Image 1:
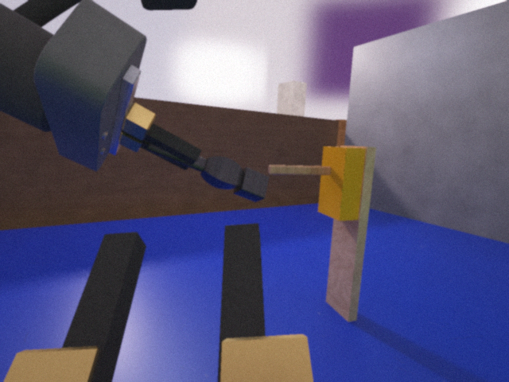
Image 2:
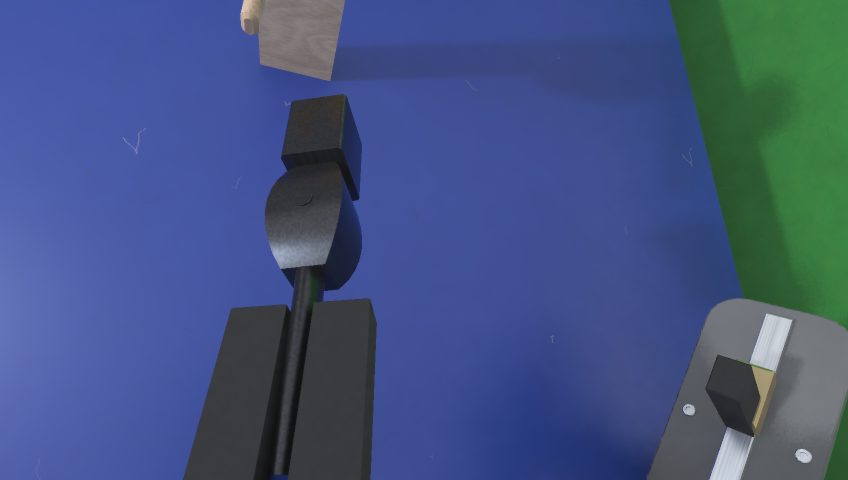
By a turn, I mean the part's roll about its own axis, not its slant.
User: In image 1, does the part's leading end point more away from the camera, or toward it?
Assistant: Away
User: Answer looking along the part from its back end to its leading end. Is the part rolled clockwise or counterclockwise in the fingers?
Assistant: Counterclockwise
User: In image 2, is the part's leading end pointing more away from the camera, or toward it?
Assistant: Away
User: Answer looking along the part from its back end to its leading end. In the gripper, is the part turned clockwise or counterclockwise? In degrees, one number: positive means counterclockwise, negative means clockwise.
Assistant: 3
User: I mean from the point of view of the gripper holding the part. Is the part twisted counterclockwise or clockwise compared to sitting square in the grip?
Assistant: Counterclockwise
